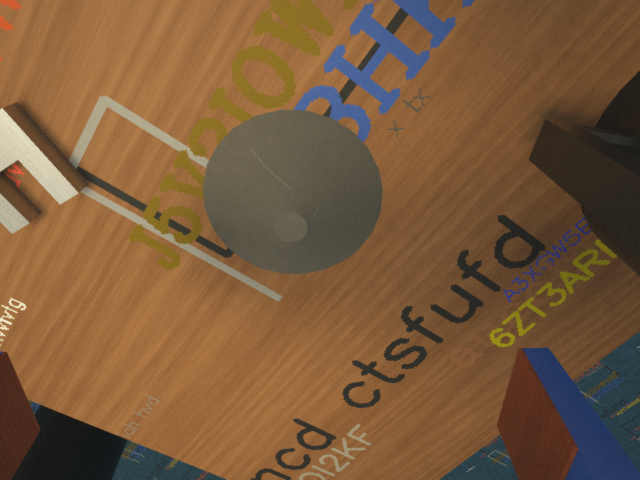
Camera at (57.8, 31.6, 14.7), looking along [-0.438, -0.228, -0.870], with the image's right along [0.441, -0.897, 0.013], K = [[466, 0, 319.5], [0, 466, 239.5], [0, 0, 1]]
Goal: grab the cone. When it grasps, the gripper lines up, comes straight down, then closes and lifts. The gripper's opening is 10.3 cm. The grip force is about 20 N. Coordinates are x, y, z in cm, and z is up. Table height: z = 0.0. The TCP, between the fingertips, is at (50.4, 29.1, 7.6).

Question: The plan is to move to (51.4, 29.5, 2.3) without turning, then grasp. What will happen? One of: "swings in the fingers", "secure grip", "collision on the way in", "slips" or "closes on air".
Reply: closes on air

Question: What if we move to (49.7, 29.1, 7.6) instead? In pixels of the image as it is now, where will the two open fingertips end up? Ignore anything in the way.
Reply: (20, 413) and (487, 409)

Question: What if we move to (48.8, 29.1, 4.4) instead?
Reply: (74, 343) and (433, 341)
